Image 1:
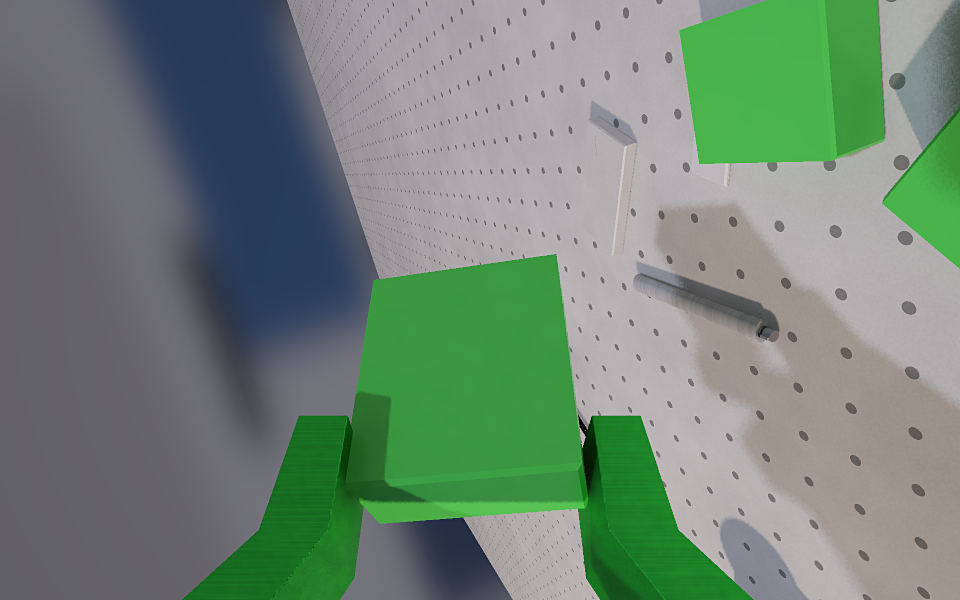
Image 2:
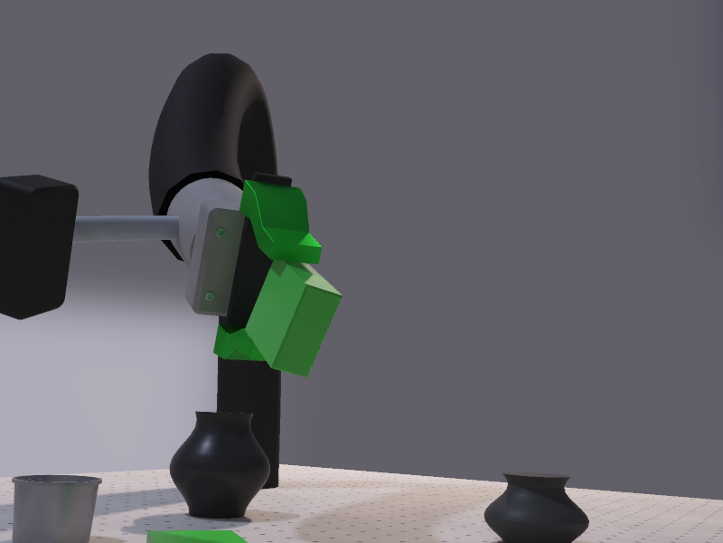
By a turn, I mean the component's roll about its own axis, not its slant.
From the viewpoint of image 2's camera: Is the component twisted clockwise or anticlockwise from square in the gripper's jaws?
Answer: clockwise
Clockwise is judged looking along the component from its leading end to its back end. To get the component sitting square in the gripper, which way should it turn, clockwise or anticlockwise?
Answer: anticlockwise
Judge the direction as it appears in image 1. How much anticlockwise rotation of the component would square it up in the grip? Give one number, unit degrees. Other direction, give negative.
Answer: -12
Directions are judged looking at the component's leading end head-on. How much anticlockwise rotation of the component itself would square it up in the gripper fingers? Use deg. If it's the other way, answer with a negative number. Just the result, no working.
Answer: 12
